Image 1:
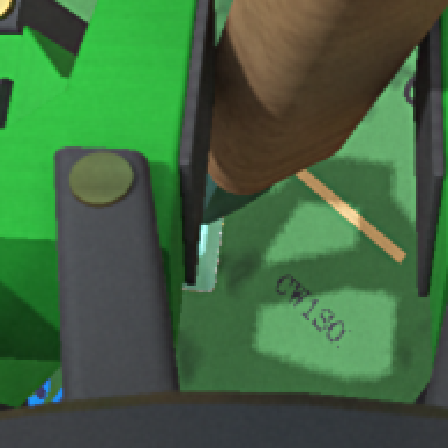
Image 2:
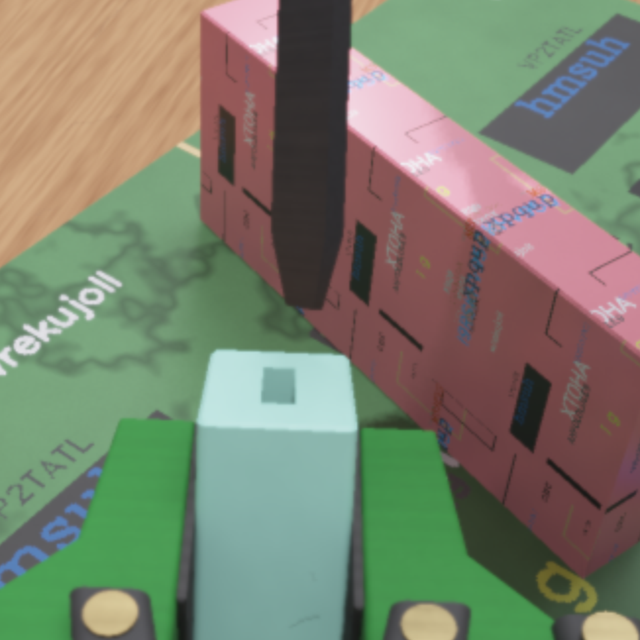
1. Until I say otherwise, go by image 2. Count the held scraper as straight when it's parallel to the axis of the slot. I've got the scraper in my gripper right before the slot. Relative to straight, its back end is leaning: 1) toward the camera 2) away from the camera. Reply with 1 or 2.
2

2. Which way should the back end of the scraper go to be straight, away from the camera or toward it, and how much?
Toward the camera, 9.1 degrees.

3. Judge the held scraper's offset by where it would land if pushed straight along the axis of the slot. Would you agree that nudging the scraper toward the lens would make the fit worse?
No

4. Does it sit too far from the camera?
Yes.

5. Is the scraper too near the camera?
No

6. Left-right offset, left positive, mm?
-2.2 mm

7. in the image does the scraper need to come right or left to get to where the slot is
left

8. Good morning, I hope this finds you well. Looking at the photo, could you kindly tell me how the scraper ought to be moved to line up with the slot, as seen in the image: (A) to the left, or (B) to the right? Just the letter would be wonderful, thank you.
A
